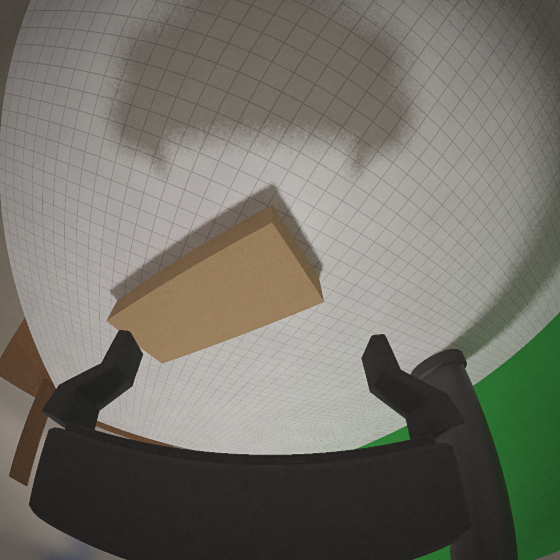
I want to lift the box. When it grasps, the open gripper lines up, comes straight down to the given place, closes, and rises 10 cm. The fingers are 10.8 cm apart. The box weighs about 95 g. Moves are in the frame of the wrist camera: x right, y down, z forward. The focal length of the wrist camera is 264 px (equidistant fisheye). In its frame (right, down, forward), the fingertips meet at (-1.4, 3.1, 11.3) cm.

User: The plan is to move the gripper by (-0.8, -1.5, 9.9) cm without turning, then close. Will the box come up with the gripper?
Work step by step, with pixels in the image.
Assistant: Open fingertips: (188, 299) and (319, 300)
Their height above the table: 1.4 cm
Way in: a finger hits the box at (187, 318).
Answer: No.

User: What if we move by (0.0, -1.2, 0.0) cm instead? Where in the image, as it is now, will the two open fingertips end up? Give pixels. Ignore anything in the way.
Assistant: (135, 320) and (366, 323)

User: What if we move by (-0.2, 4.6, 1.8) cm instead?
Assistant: (159, 411) and (346, 416)
